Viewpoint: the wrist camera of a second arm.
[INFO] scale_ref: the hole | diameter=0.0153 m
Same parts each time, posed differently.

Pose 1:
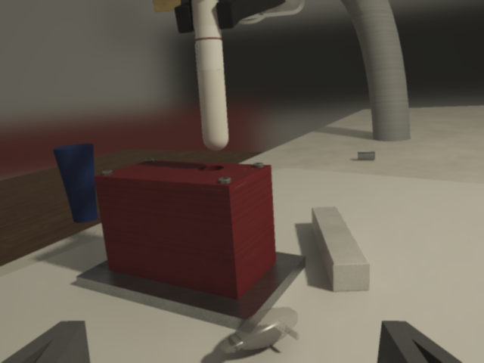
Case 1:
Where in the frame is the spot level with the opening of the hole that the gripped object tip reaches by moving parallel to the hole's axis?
x=218, y=168

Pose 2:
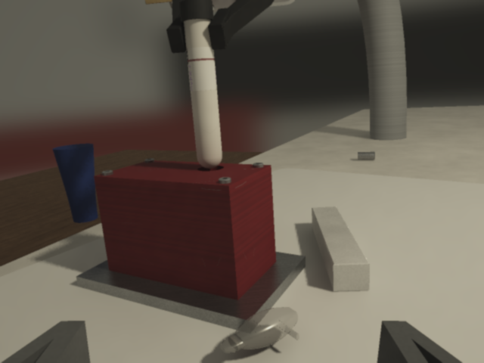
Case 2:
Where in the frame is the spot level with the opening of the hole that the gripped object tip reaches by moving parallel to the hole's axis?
x=210, y=168

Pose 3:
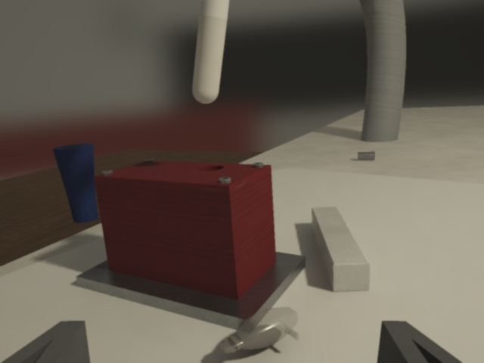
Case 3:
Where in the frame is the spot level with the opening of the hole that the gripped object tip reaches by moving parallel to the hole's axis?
x=210, y=168

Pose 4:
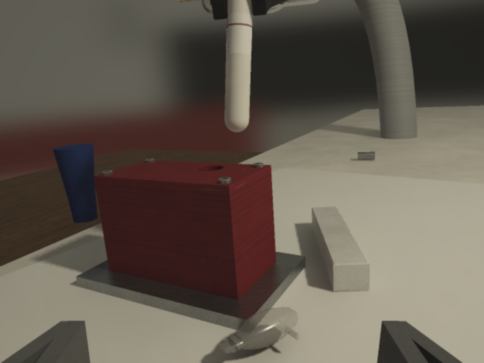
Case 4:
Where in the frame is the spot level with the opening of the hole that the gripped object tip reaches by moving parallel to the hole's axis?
x=238, y=162

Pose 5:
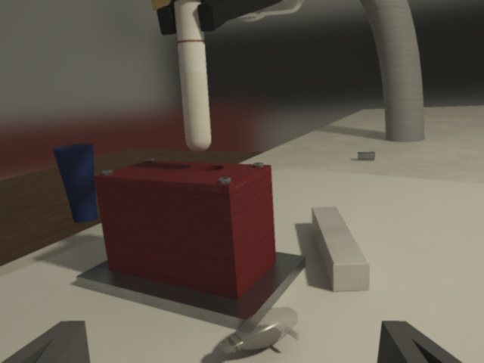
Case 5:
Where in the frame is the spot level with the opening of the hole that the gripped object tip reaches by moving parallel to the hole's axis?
x=200, y=168

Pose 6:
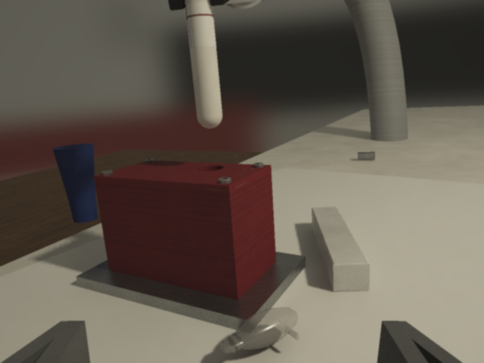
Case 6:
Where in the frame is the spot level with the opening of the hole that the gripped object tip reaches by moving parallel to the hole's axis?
x=214, y=166

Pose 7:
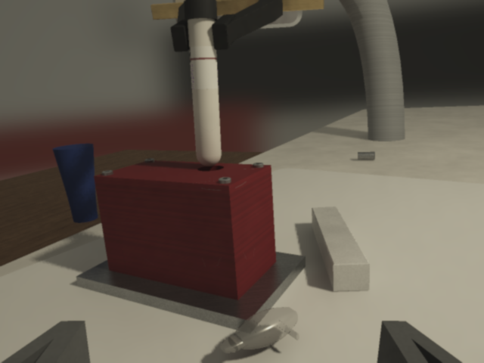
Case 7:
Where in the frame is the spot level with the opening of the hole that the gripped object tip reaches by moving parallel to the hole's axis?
x=209, y=167
